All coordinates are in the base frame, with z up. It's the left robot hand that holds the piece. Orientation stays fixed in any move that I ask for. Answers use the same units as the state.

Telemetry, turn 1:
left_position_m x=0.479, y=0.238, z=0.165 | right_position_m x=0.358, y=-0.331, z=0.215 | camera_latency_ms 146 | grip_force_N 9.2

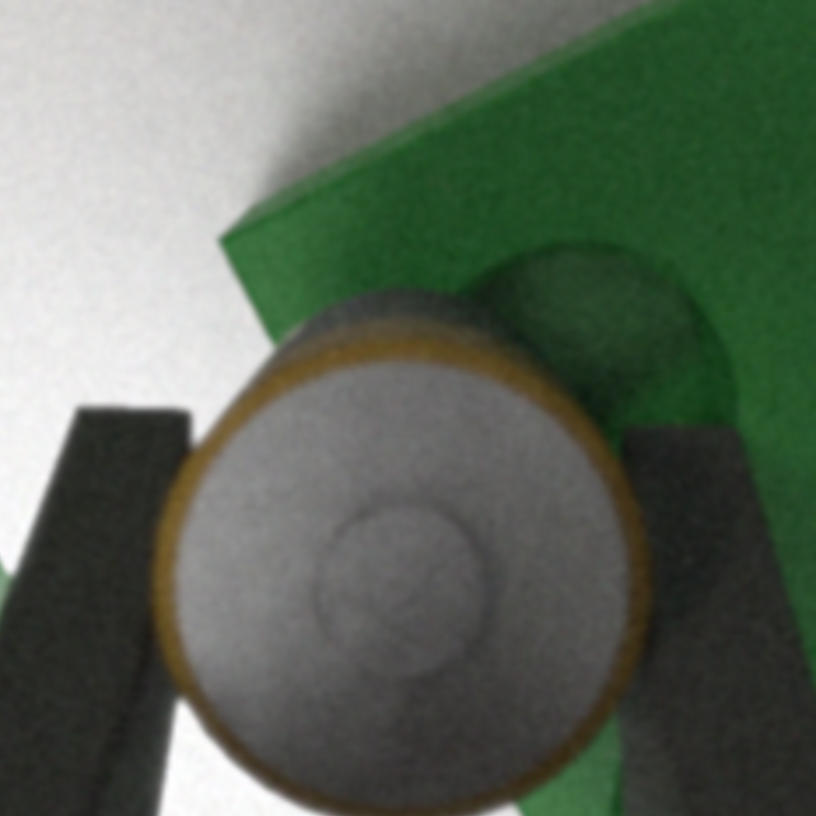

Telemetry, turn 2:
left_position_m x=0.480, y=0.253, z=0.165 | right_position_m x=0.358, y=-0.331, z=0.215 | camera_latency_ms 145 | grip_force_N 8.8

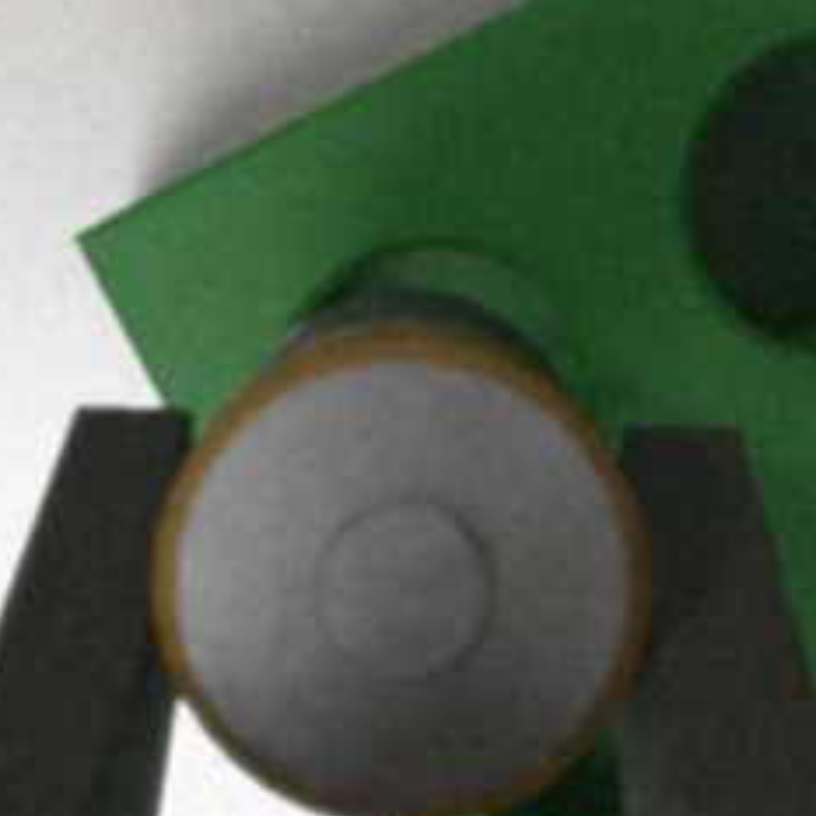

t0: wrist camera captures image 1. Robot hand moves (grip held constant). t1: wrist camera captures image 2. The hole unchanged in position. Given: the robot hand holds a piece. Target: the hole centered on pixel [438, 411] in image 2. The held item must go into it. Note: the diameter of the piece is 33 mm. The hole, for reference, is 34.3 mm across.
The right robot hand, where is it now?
x=0.358, y=-0.331, z=0.215
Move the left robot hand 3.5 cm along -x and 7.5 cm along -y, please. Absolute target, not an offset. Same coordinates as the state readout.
x=0.445, y=0.178, z=0.165
